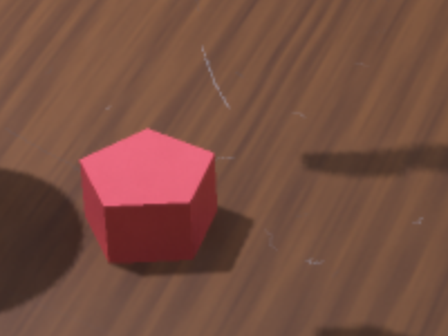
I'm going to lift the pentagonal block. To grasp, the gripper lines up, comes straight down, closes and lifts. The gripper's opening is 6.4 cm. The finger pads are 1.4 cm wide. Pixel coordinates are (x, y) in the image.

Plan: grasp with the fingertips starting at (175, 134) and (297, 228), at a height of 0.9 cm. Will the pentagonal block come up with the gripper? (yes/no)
no
